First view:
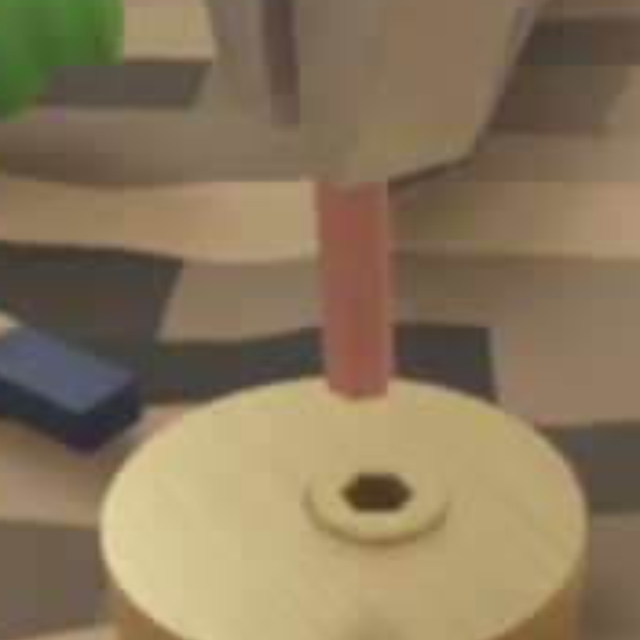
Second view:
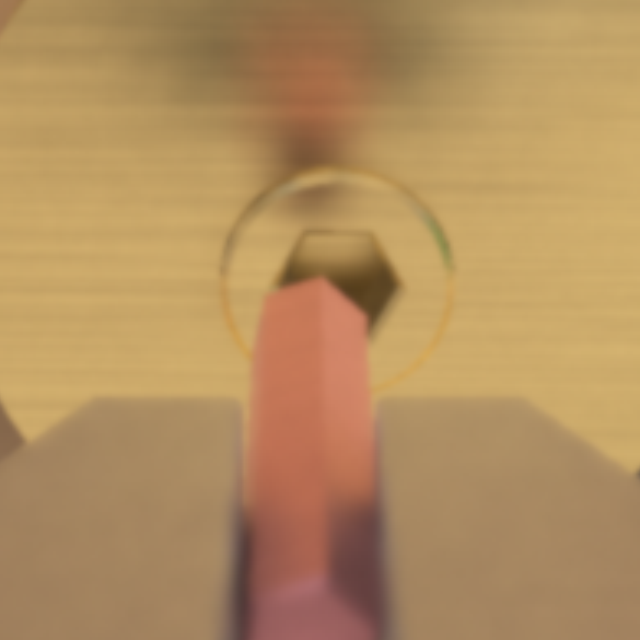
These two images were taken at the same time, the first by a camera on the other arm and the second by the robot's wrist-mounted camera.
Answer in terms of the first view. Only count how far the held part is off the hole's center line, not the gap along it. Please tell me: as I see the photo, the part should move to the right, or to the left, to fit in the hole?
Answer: To the right
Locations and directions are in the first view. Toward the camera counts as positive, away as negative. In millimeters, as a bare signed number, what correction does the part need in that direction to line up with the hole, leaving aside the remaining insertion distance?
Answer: -2.3
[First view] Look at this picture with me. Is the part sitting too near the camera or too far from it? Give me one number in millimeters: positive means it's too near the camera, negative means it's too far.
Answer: +2.3 mm
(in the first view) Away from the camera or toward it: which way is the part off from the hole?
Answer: toward
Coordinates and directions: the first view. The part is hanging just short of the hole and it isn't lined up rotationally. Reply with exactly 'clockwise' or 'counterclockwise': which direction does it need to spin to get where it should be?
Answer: clockwise
